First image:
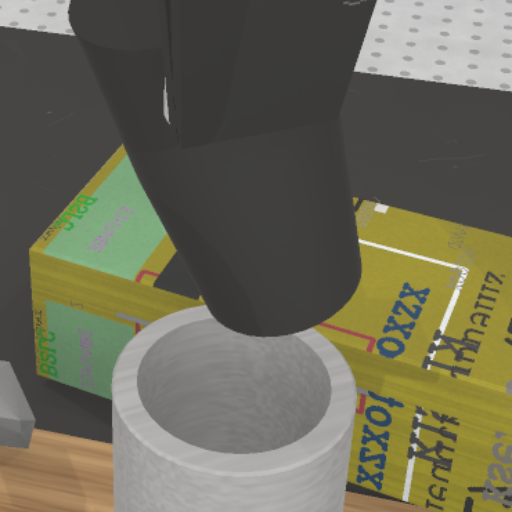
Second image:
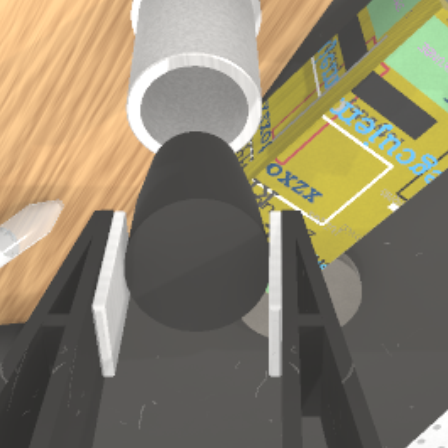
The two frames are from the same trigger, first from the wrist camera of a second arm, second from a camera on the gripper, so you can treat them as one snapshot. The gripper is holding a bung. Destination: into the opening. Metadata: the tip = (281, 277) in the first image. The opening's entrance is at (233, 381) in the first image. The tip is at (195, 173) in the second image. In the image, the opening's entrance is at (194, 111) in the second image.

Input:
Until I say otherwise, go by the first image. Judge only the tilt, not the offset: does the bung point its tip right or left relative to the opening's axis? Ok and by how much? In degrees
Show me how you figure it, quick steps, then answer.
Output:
Tip at (281, 277)
20 mm back along its center line: (242, 156)
If it were straight, that would be at (291, 145)
The difference has a component of 48.8 px left
At about 8.59 px/mm, that's 48.8 / 8.59 = 5.7 mm
Its tail end leans asin(5.7 / 20) = 17° that way, so its tip points right
Final answer: right, 17°
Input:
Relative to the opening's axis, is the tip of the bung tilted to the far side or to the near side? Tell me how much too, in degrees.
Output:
far side, 5°
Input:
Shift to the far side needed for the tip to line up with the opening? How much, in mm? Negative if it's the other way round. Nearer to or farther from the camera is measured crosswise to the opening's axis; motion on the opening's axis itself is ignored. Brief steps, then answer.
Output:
The first image: tip at (281, 277), opening at (233, 381)
The second image: tip at (195, 173), opening at (194, 111)
Let g be the gap along the axis, d the offset away from the first image's camera, and s the offset to the right in the first image
s ≈ 5.3 mm
In the first image it looks 13.3 mm out along the axis: 0.72 g + 0.69 d - 0.02 s = 13.3
In the second image it looks 0.4 mm across the axis (right is positive): 0.94 d - 0.35 s = 0.4
Solving: g = 16.3 mm, d = 2.4 mm
Final answer: -2.4
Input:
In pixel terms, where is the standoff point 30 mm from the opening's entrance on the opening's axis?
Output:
(243, 196)
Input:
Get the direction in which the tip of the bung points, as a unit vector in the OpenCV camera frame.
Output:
[0.31, 0.78, 0.55]
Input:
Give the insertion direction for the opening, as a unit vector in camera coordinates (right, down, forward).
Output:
[0.02, 0.84, 0.54]
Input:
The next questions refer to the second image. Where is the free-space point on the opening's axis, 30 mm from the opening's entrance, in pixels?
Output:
(193, 193)
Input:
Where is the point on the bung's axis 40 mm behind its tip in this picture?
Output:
(198, 254)
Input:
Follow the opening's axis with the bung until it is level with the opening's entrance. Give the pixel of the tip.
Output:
(196, 131)
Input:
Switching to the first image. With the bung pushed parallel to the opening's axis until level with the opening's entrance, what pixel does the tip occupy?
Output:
(274, 371)
